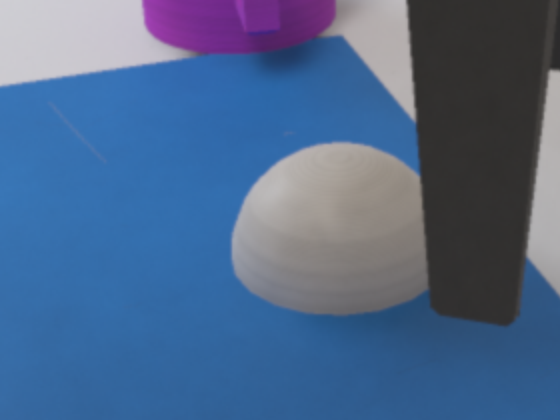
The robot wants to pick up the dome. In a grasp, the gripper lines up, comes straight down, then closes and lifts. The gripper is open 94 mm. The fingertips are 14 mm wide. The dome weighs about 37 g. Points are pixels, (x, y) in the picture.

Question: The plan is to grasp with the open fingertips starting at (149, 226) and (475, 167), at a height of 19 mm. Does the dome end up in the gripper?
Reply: No.
